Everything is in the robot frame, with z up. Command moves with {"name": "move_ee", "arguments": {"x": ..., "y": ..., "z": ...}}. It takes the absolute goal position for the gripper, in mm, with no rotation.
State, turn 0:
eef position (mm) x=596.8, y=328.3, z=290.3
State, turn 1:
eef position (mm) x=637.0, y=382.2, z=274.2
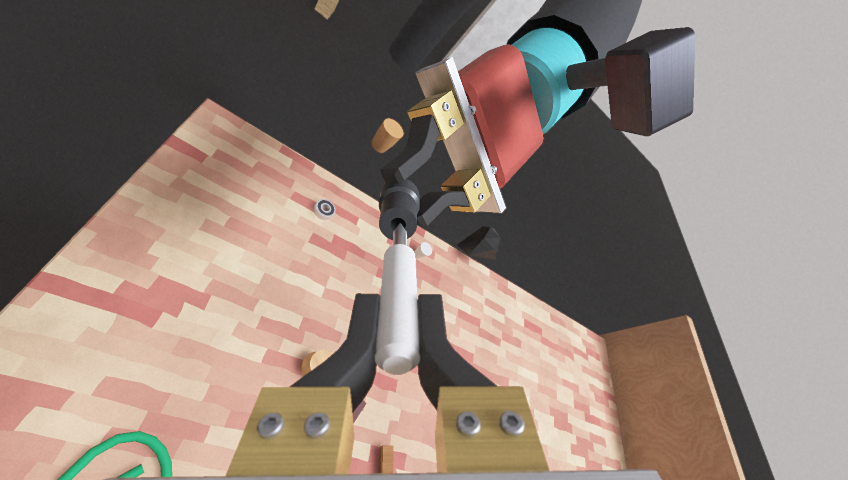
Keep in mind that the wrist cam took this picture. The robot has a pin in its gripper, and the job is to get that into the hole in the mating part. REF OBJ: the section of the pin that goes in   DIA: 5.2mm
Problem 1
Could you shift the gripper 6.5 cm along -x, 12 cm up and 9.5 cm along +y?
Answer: {"name": "move_ee", "arguments": {"x": 572.0, "y": 477.2, "z": 394.2}}

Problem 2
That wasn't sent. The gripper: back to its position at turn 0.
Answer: {"name": "move_ee", "arguments": {"x": 596.8, "y": 328.3, "z": 290.3}}
